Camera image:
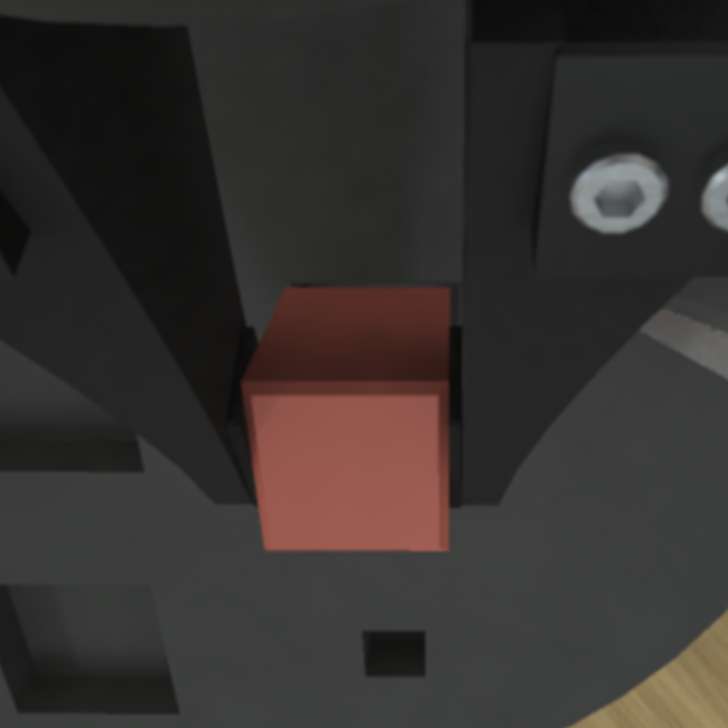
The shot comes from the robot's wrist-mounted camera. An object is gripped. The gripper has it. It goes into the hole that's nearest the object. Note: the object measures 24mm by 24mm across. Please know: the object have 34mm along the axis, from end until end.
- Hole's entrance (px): (381, 360)
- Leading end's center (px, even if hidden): (371, 361)
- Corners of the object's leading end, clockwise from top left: (295, 293), (441, 292), (442, 423), (307, 423)
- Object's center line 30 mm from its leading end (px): (353, 458)
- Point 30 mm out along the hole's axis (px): (367, 442)
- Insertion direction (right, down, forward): [0.02, -0.55, 0.83]
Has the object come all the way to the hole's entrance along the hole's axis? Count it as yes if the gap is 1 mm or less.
No
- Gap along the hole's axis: 19.2 mm
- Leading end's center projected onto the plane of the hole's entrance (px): (380, 315)
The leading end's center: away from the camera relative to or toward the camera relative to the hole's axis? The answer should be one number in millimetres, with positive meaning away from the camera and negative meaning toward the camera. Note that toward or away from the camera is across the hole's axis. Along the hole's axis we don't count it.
-8.2
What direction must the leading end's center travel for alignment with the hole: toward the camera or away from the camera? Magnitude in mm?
Away, 8.2 mm
